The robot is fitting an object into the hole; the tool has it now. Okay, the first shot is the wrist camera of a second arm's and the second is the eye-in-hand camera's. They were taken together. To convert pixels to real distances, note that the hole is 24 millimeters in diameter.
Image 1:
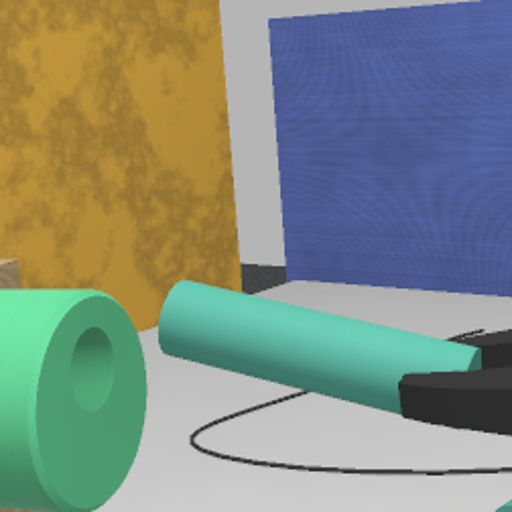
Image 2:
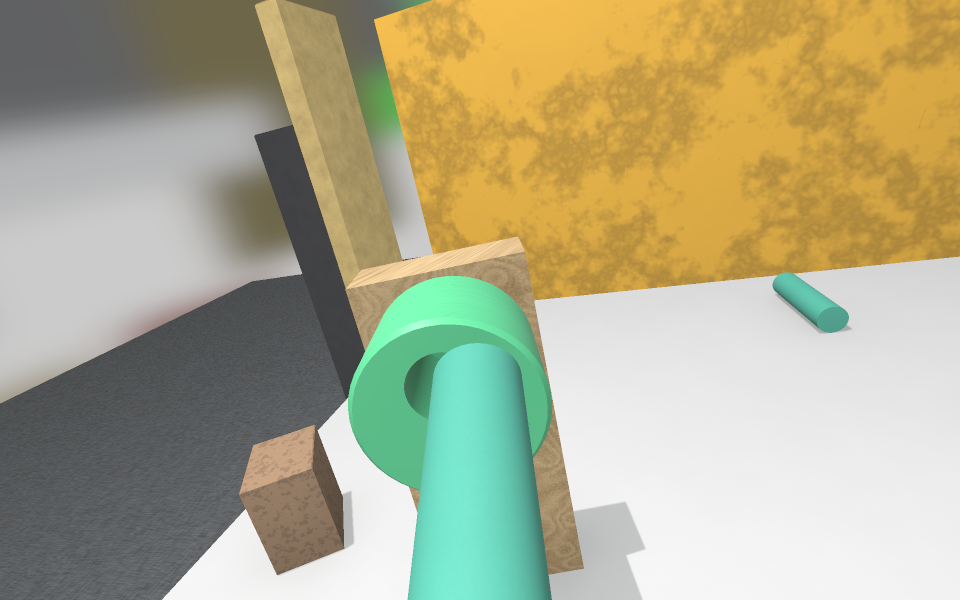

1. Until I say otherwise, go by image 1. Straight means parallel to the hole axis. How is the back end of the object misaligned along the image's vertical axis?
Tilted down
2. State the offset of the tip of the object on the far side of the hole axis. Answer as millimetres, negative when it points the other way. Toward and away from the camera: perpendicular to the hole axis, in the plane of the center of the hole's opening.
+9.0
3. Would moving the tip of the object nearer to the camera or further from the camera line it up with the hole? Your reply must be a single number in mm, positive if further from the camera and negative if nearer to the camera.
-9.0
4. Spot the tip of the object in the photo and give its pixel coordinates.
(177, 317)
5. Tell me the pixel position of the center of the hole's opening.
(93, 368)
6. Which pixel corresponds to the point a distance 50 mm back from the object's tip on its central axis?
(339, 357)
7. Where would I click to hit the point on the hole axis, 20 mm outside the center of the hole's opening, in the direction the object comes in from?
(156, 371)
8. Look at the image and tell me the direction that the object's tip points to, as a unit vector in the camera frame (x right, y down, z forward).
[-0.93, -0.21, 0.30]
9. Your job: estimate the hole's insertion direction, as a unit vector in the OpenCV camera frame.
[-0.95, -0.01, 0.30]
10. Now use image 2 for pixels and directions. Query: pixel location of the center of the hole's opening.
(443, 388)
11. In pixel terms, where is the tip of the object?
(477, 379)
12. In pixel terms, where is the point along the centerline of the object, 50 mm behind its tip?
(479, 583)
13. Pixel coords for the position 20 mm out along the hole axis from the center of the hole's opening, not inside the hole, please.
(439, 426)
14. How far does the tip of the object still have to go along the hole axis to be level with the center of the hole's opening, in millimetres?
21.4 mm
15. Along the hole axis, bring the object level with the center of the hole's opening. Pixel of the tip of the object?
(476, 343)
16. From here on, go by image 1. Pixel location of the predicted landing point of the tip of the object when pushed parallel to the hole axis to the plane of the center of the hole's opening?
(111, 316)
